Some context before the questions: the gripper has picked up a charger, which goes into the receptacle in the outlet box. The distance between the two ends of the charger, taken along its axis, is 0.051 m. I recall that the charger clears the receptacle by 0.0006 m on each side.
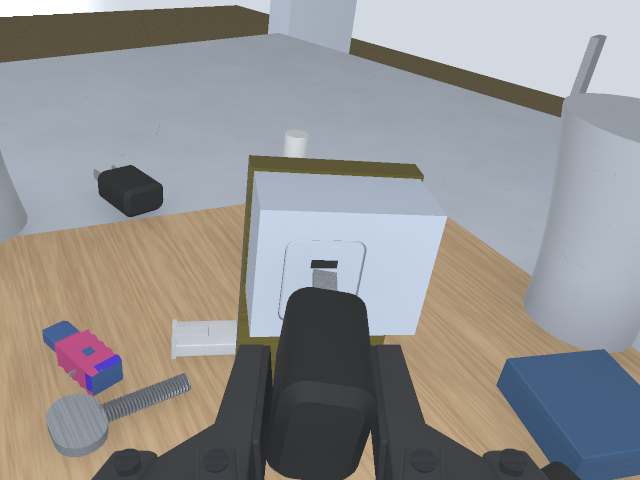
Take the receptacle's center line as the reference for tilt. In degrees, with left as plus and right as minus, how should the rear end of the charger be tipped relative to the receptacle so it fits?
-9°

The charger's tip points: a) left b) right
b

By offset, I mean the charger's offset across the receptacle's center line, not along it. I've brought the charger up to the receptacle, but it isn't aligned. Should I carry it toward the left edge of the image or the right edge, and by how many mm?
The right edge, 1 mm

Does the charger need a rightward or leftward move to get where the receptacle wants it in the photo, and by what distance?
Rightward, 1 mm

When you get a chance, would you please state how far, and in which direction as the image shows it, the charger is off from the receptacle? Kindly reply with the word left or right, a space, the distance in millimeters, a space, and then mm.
left 1 mm

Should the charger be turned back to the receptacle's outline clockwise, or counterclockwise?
counterclockwise

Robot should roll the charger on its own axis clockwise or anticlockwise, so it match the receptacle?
anticlockwise

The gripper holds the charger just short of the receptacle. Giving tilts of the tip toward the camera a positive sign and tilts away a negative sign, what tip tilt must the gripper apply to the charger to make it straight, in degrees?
+4°

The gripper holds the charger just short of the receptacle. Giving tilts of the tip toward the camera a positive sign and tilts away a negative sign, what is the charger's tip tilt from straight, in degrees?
-4°

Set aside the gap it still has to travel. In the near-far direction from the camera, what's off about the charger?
It's too near the camera.

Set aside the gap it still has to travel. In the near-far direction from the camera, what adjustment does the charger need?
Move it farther from the camera.

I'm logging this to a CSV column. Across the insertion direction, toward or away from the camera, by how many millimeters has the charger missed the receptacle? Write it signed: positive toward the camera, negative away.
2

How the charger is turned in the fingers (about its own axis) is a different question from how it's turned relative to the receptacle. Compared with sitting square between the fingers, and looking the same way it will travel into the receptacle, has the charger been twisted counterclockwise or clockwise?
clockwise

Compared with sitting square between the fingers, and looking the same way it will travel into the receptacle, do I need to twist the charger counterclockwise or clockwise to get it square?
counterclockwise

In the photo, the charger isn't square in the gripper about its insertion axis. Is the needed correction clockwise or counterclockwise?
Counterclockwise
